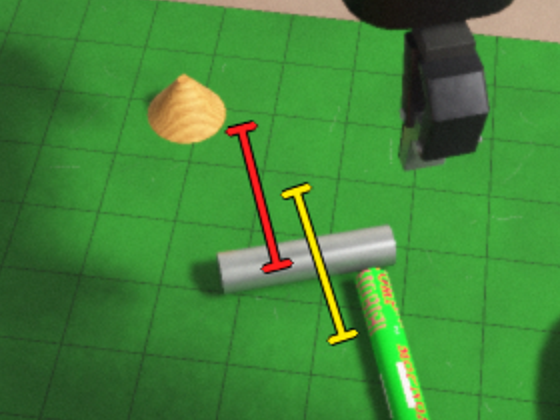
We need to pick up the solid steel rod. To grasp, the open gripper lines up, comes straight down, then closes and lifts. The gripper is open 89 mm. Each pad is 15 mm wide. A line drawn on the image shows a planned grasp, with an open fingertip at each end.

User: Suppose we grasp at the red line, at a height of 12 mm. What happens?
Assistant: A finger hits the solid steel rod on the way in.
